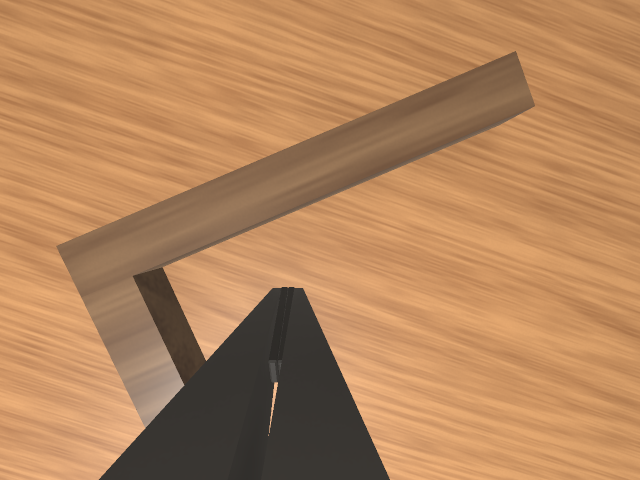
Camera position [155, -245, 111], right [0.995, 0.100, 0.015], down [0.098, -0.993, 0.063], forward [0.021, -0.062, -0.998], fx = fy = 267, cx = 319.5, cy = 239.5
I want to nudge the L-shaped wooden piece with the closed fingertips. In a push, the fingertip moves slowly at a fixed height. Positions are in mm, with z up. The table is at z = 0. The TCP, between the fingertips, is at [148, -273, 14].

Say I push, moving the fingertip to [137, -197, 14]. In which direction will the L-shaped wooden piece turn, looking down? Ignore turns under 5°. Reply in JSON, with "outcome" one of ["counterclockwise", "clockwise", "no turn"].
{"outcome": "counterclockwise"}
